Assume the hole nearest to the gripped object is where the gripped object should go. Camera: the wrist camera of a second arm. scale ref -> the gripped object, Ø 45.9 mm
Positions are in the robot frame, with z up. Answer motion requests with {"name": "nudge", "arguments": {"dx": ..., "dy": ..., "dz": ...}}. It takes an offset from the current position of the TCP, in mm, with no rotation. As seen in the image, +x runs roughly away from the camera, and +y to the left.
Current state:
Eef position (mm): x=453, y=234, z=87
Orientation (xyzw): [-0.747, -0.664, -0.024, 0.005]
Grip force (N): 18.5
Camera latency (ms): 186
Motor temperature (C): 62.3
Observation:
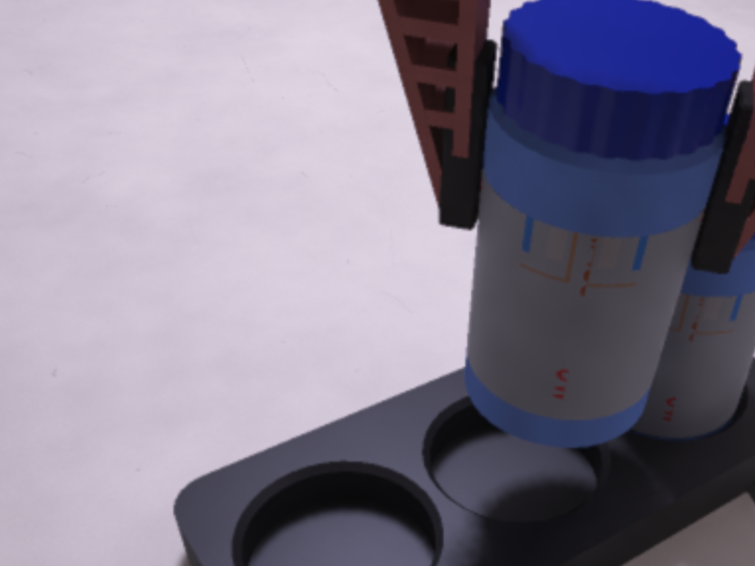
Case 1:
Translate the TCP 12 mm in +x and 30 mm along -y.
{"name": "nudge", "arguments": {"dx": 12, "dy": -30, "dz": 0}}
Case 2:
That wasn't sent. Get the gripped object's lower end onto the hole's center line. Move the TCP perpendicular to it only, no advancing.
{"name": "nudge", "arguments": {"dx": 1, "dy": 8, "dz": 0}}
